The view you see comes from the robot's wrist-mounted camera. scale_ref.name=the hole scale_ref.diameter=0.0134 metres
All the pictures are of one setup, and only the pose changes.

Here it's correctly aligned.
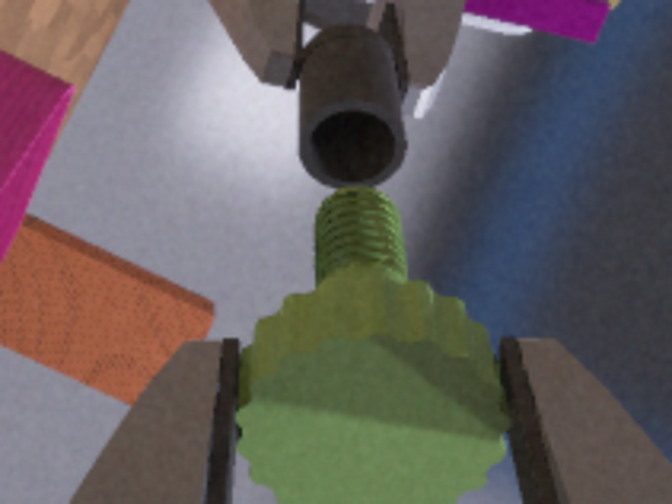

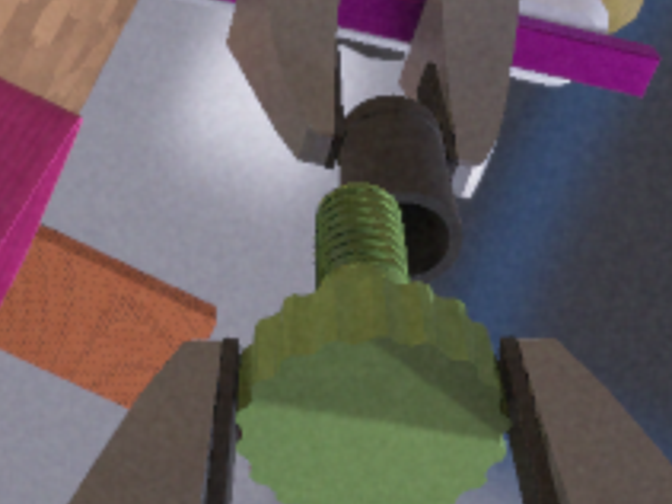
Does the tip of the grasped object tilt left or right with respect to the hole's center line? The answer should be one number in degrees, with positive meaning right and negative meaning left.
0
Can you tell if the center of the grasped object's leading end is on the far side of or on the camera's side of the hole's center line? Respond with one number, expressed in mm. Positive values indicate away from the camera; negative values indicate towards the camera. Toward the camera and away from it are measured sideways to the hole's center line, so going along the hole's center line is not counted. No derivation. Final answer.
-5.5
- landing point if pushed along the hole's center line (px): (357, 213)
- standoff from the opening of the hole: 0.3 mm

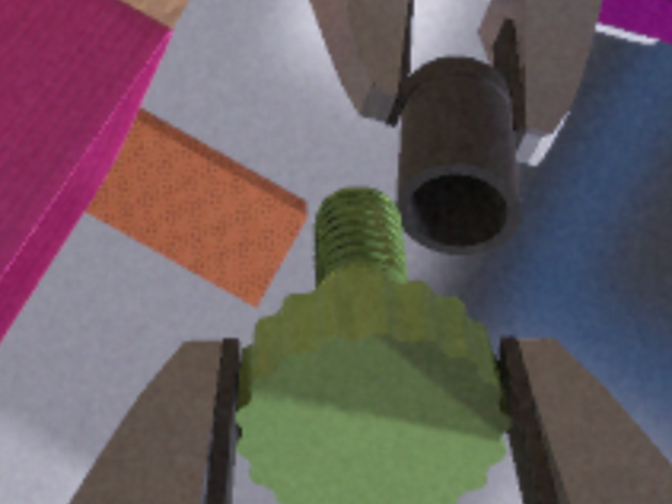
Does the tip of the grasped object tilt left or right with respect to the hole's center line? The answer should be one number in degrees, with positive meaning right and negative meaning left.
-7
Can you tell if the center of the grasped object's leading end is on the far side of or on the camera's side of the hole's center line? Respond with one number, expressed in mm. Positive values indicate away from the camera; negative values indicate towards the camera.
1.8
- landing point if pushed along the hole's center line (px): (357, 212)
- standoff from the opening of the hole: 1.0 mm

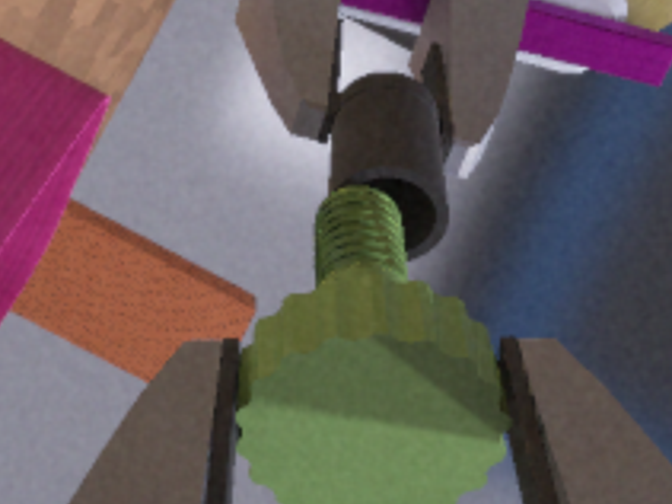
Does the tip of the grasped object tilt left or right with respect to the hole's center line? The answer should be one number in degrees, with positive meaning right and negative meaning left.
-3
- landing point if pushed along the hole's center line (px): (357, 216)
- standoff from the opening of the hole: 0.5 mm

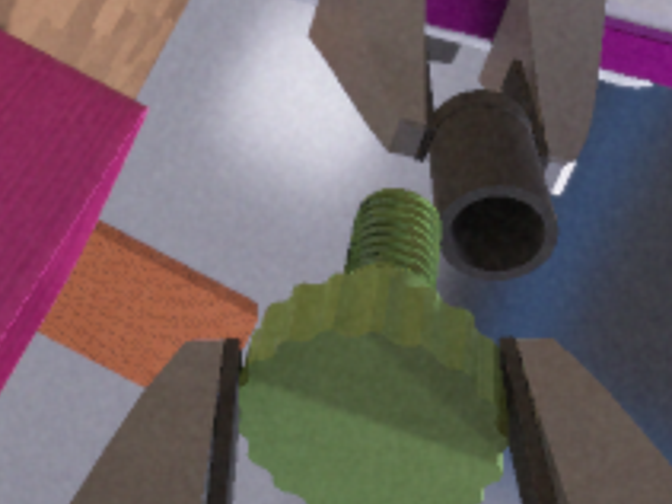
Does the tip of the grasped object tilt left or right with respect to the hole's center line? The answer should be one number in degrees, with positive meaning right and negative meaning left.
7
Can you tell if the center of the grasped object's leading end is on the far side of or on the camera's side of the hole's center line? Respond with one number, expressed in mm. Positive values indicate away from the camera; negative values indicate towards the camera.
-5.7
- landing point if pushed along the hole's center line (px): (397, 210)
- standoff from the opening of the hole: 2.1 mm

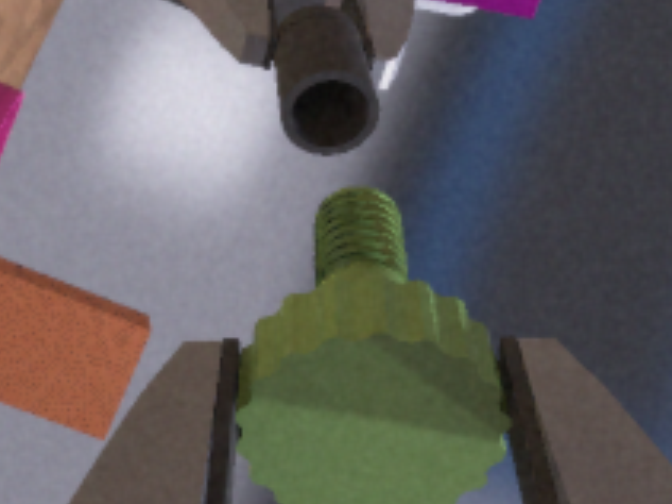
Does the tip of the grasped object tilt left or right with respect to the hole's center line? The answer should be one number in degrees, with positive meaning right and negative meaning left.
5
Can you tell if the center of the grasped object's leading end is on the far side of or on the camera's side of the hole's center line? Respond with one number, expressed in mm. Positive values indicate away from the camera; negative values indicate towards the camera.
-2.9
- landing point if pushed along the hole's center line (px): (331, 98)
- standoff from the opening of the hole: 30.2 mm

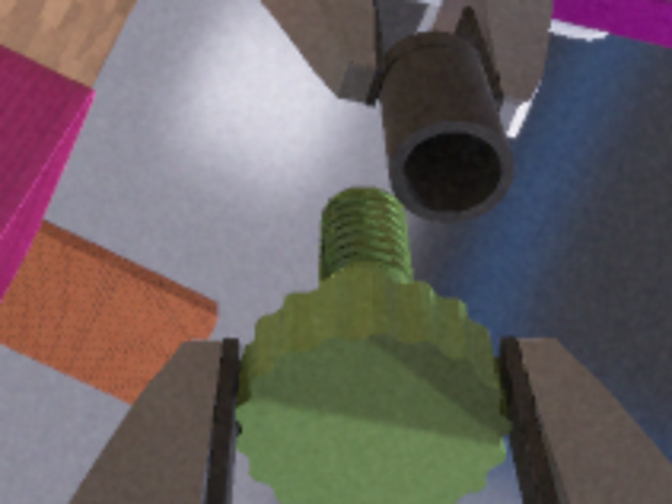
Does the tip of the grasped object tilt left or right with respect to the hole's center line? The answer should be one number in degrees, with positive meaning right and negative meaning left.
1
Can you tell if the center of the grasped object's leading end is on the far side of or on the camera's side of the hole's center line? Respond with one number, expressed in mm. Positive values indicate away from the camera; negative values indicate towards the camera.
5.4
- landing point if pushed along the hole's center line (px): (363, 216)
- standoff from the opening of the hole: 0.3 mm

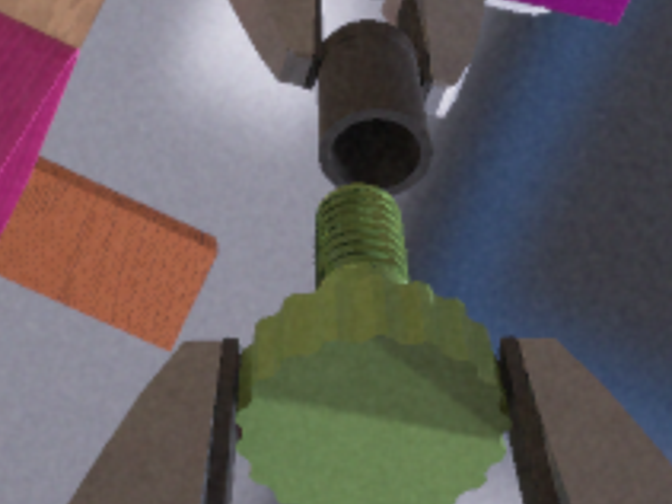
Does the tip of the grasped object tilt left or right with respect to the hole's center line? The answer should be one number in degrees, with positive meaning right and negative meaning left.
0
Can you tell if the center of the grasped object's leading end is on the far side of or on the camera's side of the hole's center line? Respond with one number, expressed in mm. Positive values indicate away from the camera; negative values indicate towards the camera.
0.9
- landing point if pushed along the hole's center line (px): (354, 161)
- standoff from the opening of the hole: 11.3 mm
